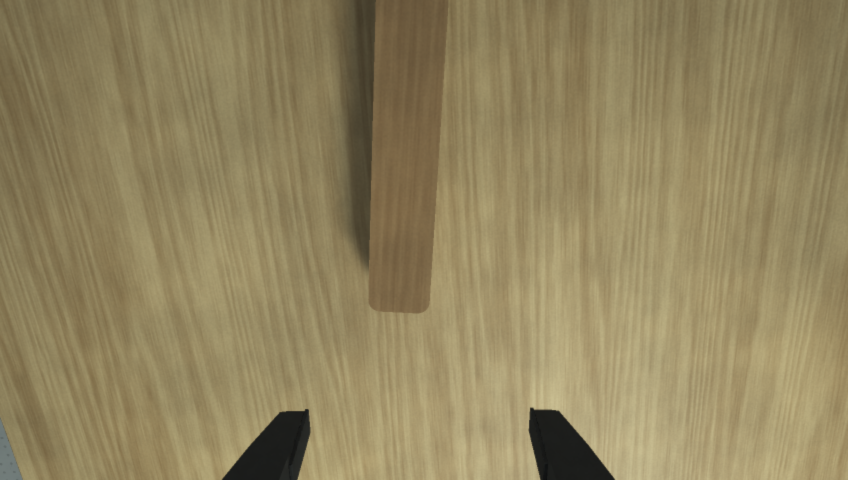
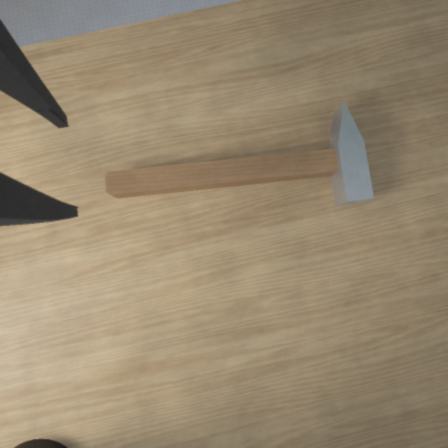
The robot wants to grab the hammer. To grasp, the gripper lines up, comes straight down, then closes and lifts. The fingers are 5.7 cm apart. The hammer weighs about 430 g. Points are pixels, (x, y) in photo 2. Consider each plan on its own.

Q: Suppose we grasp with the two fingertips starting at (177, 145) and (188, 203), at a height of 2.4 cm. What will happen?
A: The fingers miss it, and close on air.

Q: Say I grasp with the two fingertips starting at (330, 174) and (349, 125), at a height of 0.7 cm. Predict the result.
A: A finger hits the hammer on the way in.

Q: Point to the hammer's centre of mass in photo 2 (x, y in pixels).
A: (331, 164)
